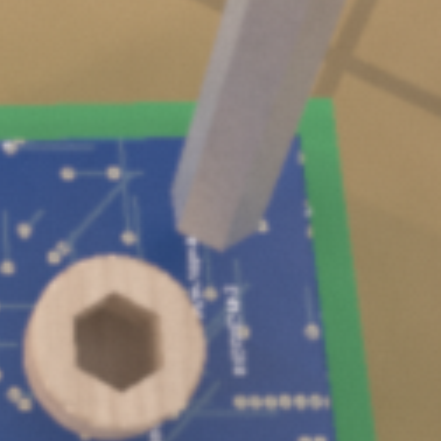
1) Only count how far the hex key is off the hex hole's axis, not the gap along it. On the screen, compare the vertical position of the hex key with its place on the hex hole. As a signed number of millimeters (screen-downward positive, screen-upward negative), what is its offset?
-11 mm
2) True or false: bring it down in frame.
True
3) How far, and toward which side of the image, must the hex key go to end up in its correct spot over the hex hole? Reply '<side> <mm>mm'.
left 9mm
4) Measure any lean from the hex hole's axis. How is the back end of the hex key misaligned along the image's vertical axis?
Tilted up
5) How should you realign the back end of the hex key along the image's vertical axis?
Tilt it down
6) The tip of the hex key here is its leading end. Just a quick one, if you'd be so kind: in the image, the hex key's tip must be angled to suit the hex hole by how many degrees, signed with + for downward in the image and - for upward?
-17°
